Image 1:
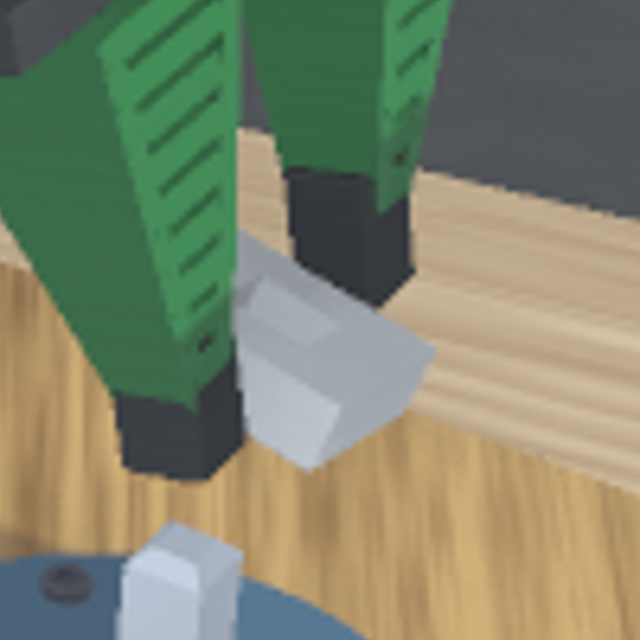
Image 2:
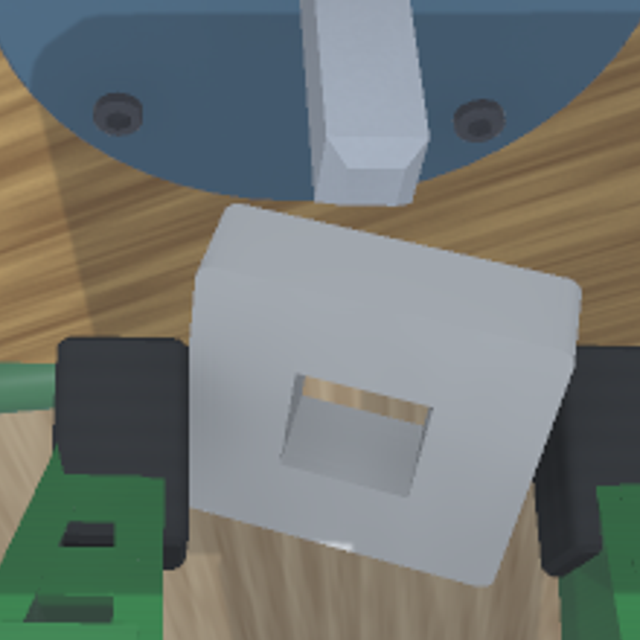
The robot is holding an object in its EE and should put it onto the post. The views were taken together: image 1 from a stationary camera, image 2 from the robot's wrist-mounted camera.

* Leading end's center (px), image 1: (250, 375)
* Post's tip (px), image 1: (185, 542)
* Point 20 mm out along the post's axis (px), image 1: (200, 388)
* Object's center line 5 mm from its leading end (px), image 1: (271, 334)
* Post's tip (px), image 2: (372, 187)
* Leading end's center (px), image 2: (372, 366)
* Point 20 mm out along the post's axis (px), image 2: (392, 375)
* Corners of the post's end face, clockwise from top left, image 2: (347, 168), (405, 169), (395, 205), (340, 204)
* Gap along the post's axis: 22 mm
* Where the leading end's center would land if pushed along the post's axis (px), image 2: (351, 155)
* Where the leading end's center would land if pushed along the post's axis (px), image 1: (231, 545)

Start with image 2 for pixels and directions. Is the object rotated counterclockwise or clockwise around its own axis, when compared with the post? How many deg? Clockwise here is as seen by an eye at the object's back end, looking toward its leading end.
0.0°

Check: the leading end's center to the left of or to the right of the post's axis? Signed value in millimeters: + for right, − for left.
-2

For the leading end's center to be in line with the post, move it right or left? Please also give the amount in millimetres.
2 mm right

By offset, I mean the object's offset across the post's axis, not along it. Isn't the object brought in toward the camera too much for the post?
Yes

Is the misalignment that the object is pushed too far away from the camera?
No

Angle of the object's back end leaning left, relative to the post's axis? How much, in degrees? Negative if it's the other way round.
13.7

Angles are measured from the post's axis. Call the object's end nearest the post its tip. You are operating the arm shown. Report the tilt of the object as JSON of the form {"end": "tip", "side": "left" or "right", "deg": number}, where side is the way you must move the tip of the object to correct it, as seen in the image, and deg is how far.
{"end": "tip", "side": "left", "deg": 13.7}

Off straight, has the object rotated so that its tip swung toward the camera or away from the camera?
Away from the camera
